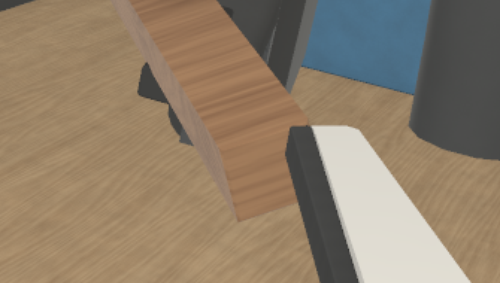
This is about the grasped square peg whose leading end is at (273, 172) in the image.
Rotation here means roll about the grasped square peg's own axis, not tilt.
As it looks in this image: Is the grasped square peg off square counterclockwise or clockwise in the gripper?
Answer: counterclockwise
